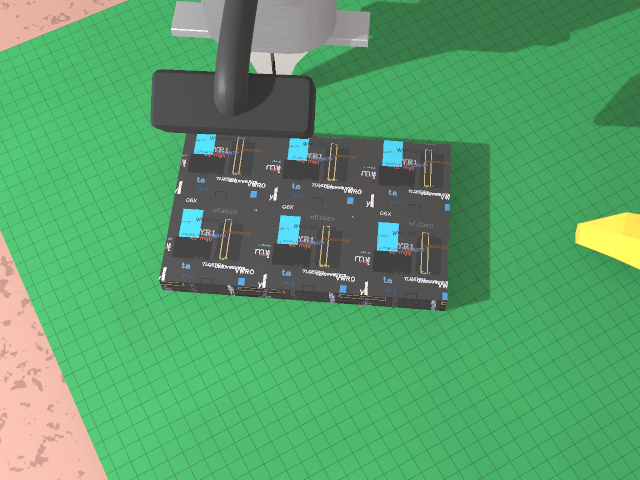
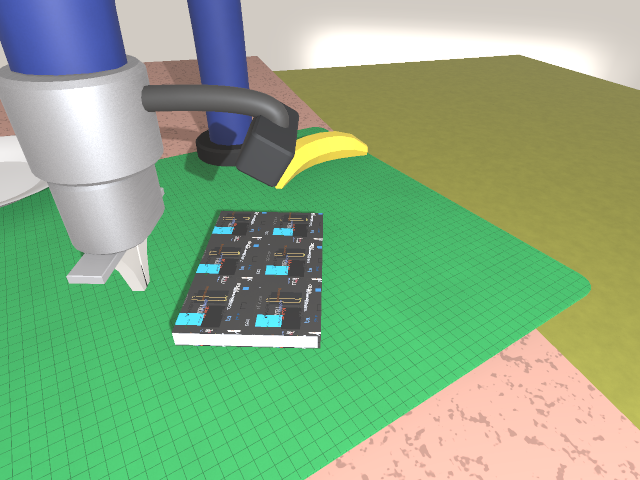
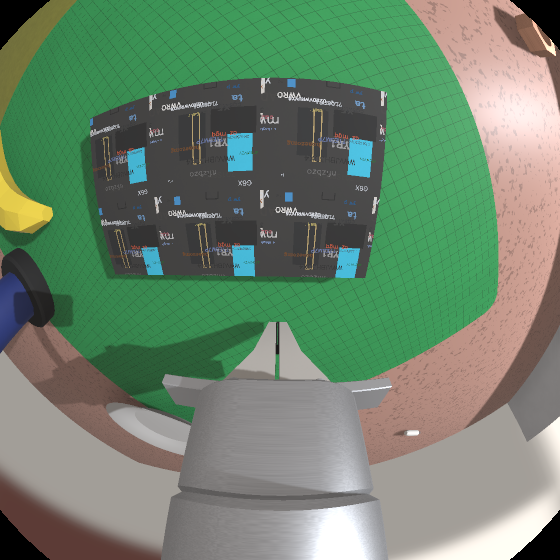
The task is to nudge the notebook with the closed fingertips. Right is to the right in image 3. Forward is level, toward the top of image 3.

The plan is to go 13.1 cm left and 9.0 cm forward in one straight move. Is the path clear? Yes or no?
No
